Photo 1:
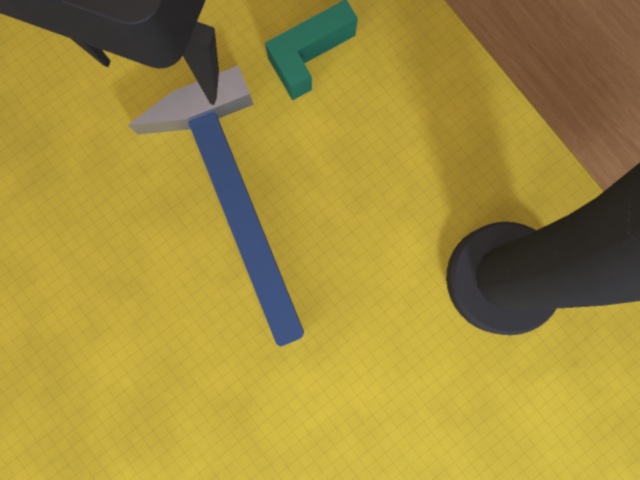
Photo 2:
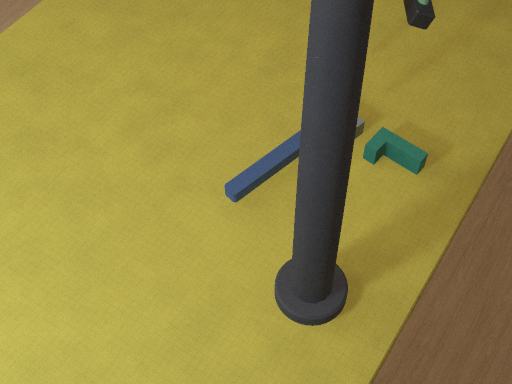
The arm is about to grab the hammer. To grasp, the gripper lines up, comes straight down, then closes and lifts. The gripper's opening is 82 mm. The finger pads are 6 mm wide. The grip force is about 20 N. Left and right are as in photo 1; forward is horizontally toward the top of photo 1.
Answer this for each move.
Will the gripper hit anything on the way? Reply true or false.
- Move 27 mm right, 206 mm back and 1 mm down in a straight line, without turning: false
